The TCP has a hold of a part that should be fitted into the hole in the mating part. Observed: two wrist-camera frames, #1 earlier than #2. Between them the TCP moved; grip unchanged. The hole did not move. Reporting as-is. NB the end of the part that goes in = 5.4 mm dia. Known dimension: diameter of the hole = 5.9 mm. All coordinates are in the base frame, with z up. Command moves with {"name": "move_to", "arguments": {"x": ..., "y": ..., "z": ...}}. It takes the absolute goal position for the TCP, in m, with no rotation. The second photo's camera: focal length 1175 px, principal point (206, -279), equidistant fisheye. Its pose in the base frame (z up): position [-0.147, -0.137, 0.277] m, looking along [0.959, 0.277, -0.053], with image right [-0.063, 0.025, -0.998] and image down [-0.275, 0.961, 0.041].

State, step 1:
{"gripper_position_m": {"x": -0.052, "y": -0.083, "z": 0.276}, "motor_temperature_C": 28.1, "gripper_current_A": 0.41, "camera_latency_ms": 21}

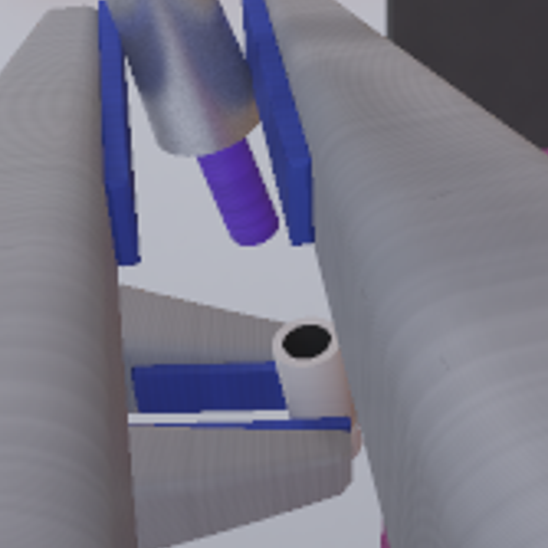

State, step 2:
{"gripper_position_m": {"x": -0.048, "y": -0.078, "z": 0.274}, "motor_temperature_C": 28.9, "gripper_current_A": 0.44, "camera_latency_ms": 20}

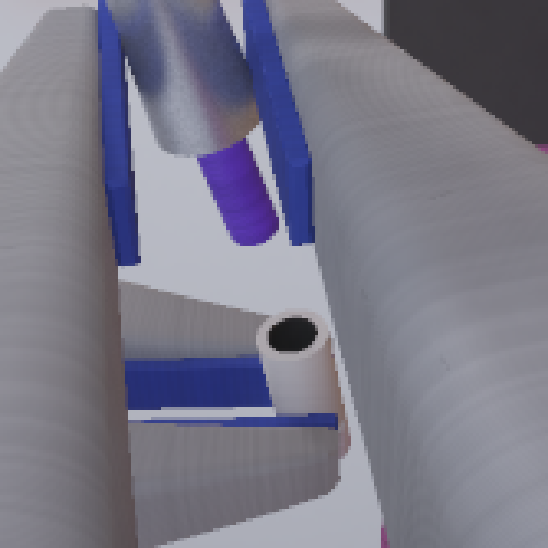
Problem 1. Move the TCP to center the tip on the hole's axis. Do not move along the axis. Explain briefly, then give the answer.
Now at {"x": -0.048, "y": -0.078, "z": 0.274}
Move by {"x": 0.008, "y": 0.000, "z": -0.001}
x: -0.048 + 0.008 = -0.040
y: -0.078 + 0.000 = -0.078
z: 0.274 - 0.001 = 0.273
Final answer: {"name": "move_to", "arguments": {"x": -0.040, "y": -0.078, "z": 0.273}}
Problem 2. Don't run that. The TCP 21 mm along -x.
{"name": "move_to", "arguments": {"x": -0.069, "y": -0.078, "z": 0.274}}
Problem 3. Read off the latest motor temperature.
28.9 C
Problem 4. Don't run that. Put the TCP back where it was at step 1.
{"name": "move_to", "arguments": {"x": -0.052, "y": -0.083, "z": 0.276}}
